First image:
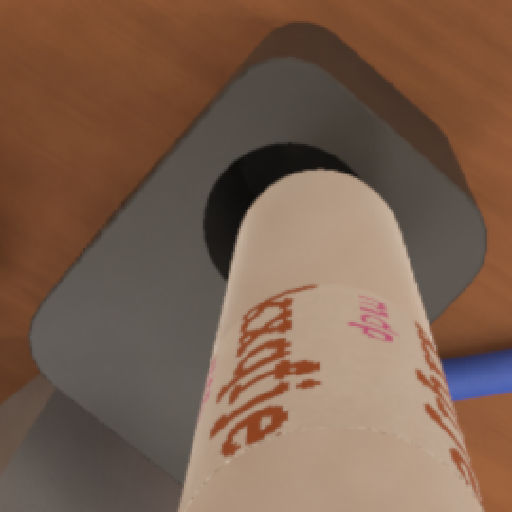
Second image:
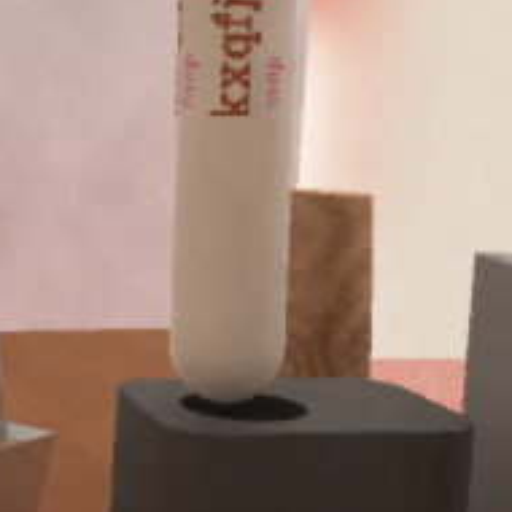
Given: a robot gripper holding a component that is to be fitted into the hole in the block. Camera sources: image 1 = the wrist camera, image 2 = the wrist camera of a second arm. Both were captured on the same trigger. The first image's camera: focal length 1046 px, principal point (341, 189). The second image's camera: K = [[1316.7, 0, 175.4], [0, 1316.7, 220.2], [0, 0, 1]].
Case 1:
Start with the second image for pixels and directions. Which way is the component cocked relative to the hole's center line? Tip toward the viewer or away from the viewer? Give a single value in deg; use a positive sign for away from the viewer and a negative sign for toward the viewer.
-1
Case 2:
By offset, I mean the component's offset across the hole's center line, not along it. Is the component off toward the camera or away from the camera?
away from the camera
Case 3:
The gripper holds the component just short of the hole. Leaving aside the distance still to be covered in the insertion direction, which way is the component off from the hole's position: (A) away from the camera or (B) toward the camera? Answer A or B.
A
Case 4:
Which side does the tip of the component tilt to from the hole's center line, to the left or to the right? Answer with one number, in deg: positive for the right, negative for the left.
2
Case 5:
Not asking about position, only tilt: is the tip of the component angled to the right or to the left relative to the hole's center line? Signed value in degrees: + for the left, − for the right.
-2
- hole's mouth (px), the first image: (289, 227)
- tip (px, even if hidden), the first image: (318, 229)
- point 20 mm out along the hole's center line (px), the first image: (280, 275)
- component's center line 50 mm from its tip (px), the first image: (325, 388)
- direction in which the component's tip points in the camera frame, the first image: [-0.03, -0.25, 0.97]
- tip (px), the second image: (225, 400)
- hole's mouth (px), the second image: (243, 405)
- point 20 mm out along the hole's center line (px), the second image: (251, 296)
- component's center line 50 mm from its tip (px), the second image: (233, 127)
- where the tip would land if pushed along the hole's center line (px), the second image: (225, 402)
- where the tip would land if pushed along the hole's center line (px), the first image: (318, 229)
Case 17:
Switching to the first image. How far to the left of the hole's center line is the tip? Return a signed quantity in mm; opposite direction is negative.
-4
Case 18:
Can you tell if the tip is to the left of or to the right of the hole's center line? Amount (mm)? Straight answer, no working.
right, 4 mm
